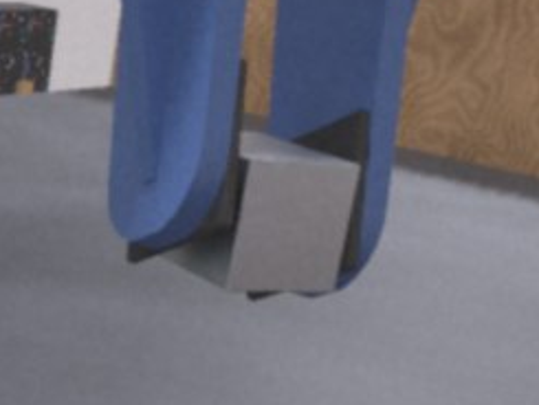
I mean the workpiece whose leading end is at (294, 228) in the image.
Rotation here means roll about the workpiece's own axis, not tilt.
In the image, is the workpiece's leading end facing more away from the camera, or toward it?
toward
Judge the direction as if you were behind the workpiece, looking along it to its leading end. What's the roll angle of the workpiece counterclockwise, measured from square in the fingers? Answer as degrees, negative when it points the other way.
-14
